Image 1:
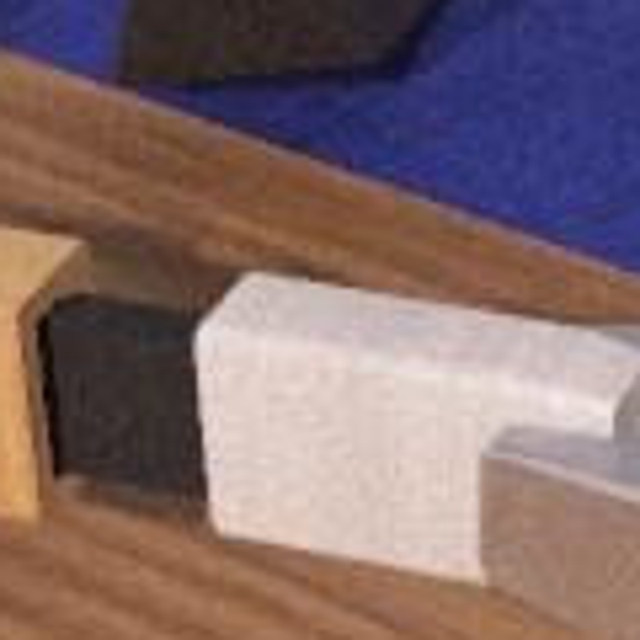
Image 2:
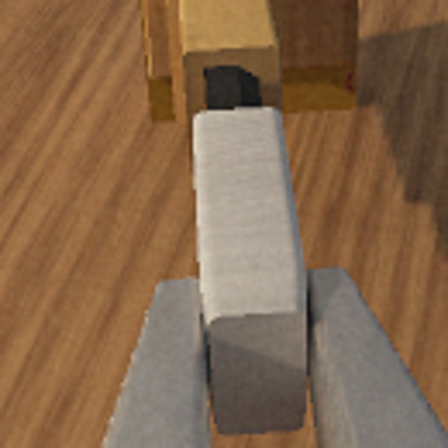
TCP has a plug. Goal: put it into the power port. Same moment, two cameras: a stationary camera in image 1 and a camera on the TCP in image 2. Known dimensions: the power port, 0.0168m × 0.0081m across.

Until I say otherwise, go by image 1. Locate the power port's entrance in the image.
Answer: (65, 382)

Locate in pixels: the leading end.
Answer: (76, 374)

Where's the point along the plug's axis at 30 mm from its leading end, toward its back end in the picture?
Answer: (381, 430)

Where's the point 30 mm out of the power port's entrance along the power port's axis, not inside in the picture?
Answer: (371, 436)

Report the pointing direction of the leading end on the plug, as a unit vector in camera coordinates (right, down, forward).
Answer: [-0.92, -0.18, 0.35]

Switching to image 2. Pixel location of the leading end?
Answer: (233, 111)

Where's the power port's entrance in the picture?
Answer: (233, 113)

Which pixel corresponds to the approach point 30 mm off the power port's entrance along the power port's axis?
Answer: (250, 242)

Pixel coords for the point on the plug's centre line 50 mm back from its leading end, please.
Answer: (256, 351)

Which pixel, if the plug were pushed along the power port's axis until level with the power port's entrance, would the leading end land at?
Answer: (232, 107)

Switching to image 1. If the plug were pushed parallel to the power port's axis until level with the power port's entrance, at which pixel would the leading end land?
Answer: (63, 372)

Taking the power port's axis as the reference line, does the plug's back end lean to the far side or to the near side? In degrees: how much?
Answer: Near side, 1°

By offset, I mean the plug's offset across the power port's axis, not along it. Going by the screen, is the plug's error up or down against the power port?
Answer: The error is up on the screen.

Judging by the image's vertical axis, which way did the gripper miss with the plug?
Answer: Up

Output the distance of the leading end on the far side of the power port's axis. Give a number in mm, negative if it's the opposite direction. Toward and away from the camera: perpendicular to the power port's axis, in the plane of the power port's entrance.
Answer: -1
